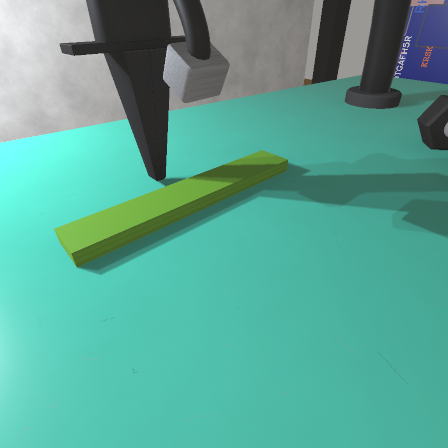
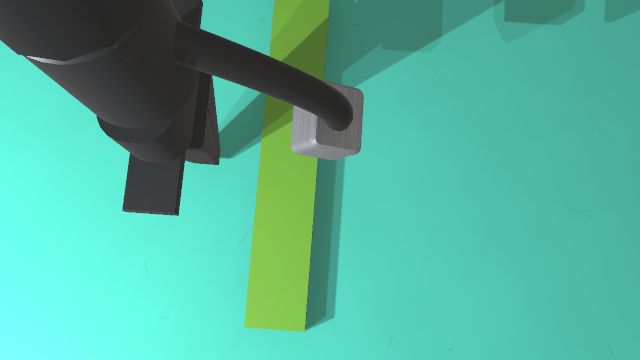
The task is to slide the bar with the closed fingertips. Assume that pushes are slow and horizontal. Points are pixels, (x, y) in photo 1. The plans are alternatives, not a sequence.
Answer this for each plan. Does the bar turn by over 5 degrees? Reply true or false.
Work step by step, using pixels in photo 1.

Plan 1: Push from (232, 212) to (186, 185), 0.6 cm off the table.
Center of mass: (192, 194)
Looking along the push, its line passes 0.6 cm right of the center of mass.
Pushing on the right turns it counterclockwise.
Answer: true

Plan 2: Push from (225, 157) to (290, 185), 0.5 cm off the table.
Center of mass: (192, 194)
Looking along the push, its line passes 7.6 cm left of the center of mass.
Pushing on the left turns it clockwise.
Answer: true

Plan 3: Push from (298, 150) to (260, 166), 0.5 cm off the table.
Center of mass: (192, 194)
The line of the push goes through the center of mass.
That leaves almost no lever to turn it.
Answer: false
